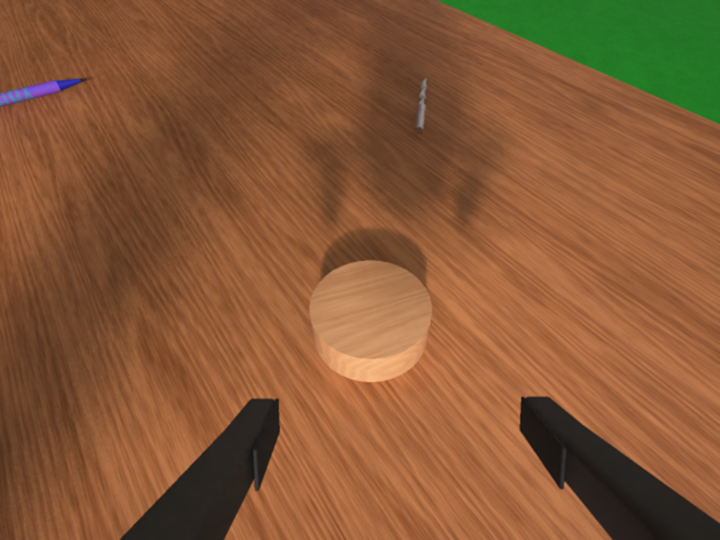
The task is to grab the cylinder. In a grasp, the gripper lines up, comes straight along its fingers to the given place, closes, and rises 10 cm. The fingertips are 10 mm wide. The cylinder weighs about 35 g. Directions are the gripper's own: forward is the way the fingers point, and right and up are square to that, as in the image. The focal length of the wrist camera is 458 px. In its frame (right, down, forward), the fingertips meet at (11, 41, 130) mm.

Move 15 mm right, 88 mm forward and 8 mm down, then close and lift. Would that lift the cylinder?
No.

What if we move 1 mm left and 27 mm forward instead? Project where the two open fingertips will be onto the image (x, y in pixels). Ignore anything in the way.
(290, 377) and (489, 375)

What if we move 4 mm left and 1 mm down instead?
(266, 418) and (506, 417)

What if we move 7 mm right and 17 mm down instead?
(305, 469) and (541, 468)

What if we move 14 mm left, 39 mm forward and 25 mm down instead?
(263, 430) and (445, 429)

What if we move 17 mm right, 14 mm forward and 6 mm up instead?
(342, 375) and (561, 374)

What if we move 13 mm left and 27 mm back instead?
(201, 471) and (504, 469)

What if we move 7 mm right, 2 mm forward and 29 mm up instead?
(303, 312) and (549, 309)
